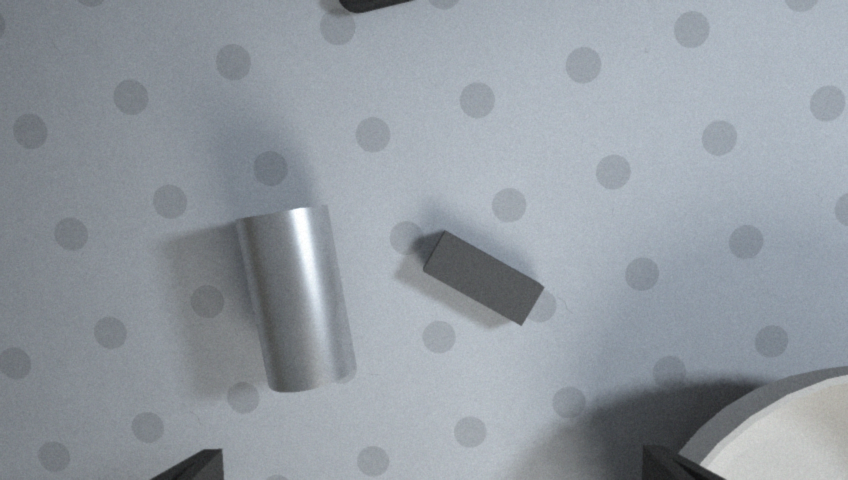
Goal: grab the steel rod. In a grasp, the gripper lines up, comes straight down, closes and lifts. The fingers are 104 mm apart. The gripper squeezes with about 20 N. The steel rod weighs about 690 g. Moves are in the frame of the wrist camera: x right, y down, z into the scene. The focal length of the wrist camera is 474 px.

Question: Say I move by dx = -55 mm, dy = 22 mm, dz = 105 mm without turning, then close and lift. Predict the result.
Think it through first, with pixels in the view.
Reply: Open fingertips: (200, 406) and (421, 404)
Their height above the table: 12 mm
Way in: clear.
Between the pads: nothing. They close 11 mm to the side of it.
Answer: The fingers miss it, and close on air.

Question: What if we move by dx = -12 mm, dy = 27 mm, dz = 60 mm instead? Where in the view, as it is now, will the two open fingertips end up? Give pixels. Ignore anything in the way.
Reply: (258, 461) and (535, 458)

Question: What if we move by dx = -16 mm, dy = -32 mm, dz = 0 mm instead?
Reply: (159, 339) and (577, 335)

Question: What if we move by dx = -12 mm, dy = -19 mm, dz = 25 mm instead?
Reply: (217, 365) and (562, 361)

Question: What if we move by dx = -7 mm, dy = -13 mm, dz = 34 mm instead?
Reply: (245, 375) and (570, 371)

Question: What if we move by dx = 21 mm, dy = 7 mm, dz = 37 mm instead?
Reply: (335, 434) and (655, 431)

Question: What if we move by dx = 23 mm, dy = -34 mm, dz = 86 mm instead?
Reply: (361, 291) and (603, 288)

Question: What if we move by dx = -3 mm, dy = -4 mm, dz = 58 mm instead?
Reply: (282, 382) and (563, 379)
